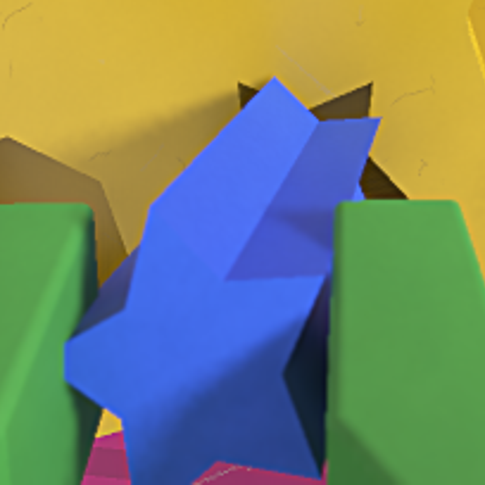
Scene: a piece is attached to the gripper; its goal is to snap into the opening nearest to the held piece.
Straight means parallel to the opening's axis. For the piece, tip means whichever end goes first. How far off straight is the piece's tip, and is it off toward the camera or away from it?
11°, away from the camera
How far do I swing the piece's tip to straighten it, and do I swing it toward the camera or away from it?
11°, toward the camera
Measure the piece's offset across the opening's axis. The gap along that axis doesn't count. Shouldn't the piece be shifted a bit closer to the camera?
No
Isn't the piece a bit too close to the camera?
Yes
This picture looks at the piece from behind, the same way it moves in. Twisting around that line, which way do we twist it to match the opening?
Counterclockwise.
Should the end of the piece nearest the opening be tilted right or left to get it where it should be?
left
